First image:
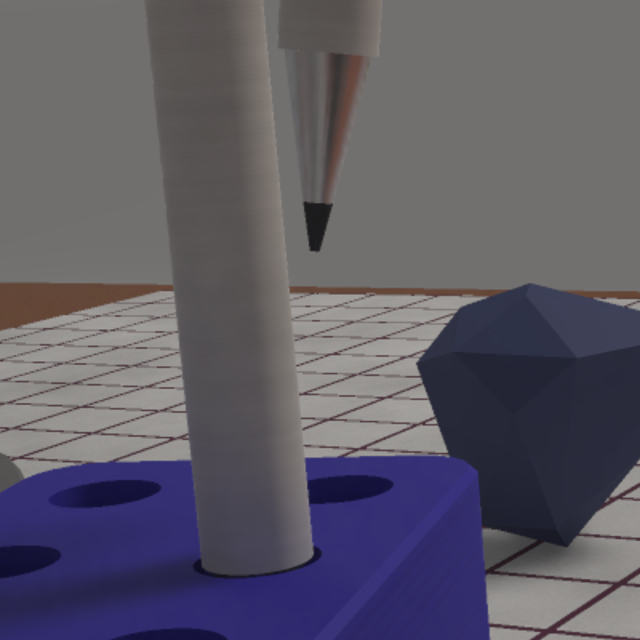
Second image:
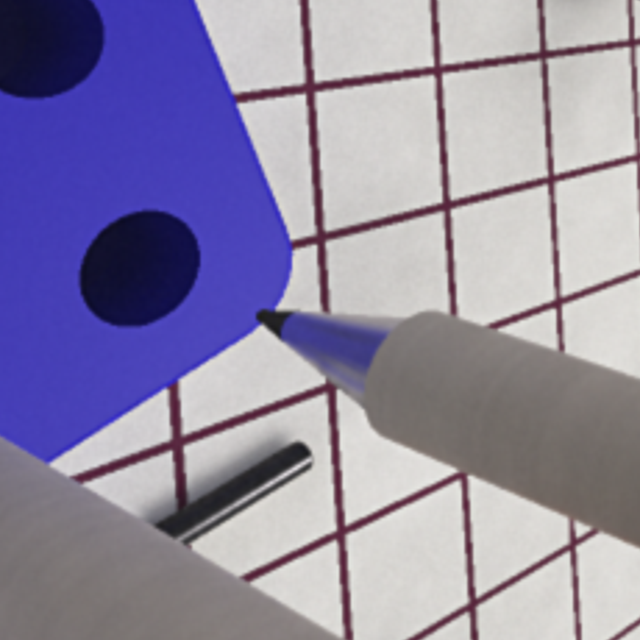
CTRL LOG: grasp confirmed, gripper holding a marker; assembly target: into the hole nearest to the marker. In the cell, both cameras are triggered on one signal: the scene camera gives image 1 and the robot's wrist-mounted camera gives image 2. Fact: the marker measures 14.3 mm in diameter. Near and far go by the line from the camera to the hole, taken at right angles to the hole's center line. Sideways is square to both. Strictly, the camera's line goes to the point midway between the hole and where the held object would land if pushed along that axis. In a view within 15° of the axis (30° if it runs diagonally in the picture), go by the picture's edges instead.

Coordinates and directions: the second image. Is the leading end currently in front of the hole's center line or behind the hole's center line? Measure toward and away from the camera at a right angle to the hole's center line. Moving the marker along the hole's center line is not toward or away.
in front
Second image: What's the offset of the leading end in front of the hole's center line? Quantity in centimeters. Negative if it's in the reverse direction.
0.08
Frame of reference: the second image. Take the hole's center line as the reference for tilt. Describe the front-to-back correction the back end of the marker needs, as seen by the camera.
Leaning toward the camera
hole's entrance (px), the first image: [337, 489]
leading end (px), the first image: [314, 251]
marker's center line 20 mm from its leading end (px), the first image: [323, 110]
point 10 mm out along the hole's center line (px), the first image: [331, 423]
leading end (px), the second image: [260, 315]
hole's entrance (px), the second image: [142, 268]
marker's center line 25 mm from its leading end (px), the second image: [397, 367]
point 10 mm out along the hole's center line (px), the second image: [174, 278]
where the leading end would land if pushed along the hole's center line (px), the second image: [132, 275]
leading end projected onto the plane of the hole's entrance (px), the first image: [336, 491]
